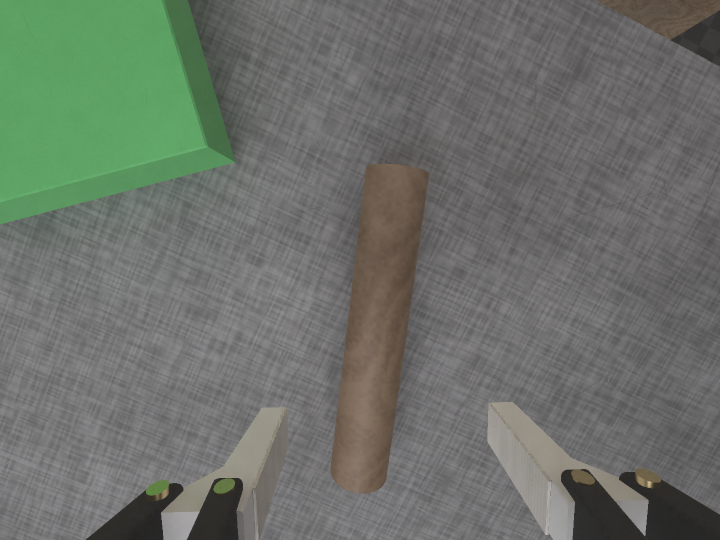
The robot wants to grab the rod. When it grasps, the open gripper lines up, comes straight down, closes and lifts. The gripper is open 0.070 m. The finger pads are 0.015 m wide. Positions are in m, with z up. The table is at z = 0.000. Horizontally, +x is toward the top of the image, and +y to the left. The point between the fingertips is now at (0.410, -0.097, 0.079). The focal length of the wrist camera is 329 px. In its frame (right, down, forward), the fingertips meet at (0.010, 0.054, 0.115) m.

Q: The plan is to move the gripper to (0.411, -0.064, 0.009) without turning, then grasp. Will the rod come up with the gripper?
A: No.

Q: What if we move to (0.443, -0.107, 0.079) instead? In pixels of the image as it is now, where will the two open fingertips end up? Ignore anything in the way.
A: (315, 334) and (521, 330)

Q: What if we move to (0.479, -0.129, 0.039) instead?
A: (372, 228) and (529, 225)

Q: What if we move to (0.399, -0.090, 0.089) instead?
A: (258, 480) and (475, 474)

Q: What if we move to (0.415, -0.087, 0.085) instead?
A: (250, 424) and (463, 419)

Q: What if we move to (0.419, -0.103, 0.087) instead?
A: (301, 417) and (517, 412)

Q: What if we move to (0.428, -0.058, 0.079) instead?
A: (169, 379) and (374, 375)

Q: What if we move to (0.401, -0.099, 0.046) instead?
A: (305, 404) and (460, 400)
